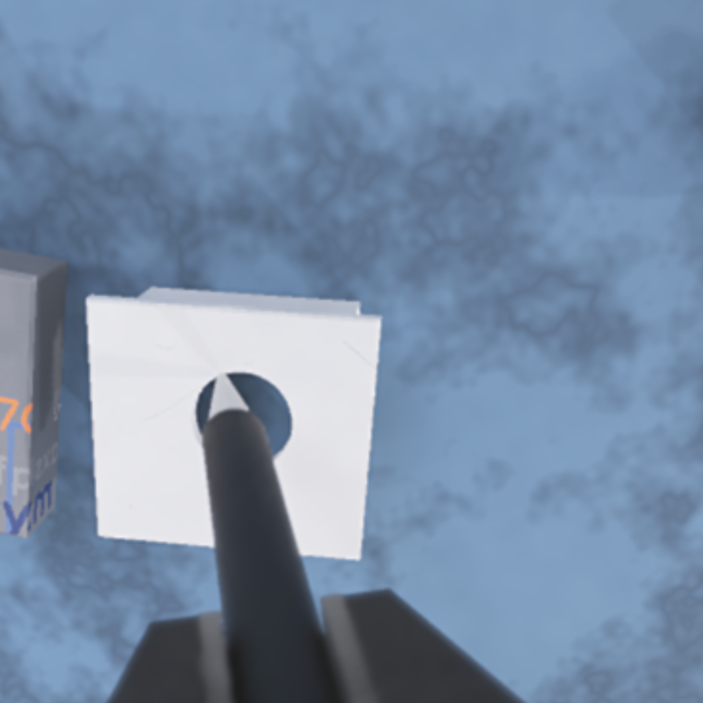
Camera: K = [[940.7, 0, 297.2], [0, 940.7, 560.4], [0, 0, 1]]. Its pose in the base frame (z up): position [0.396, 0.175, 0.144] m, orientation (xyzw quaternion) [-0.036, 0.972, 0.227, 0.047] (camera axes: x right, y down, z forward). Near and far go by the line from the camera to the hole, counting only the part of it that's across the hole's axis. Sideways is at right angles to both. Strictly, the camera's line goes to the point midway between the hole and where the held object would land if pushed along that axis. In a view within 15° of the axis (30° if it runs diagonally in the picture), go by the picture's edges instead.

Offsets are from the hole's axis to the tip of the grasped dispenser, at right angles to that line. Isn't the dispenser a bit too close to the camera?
Yes

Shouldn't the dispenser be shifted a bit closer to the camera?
No

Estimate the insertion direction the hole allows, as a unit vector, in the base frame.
[0.00, 0.00, -1.00]

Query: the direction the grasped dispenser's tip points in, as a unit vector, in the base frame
[0.24, -0.04, -0.97]

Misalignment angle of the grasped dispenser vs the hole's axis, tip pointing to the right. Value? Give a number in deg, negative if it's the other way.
-13

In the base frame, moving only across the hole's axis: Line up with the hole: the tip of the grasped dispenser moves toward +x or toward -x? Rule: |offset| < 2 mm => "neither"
-x

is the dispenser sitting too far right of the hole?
no

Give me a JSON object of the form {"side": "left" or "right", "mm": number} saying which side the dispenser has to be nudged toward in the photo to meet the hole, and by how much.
{"side": "right", "mm": 5.4}

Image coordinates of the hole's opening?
(241, 422)

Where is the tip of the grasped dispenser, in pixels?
(221, 377)

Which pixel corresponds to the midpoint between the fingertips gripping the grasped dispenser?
(276, 657)

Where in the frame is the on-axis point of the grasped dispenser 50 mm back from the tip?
(257, 556)

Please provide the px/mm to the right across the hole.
7.3

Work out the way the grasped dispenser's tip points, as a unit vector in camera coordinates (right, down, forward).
[-0.13, -0.48, 0.87]

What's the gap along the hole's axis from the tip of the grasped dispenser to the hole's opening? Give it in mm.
1.2 mm

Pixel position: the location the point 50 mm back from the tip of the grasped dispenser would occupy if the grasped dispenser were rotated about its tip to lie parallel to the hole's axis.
(117, 531)

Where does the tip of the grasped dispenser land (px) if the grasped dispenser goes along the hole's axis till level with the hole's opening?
(223, 374)
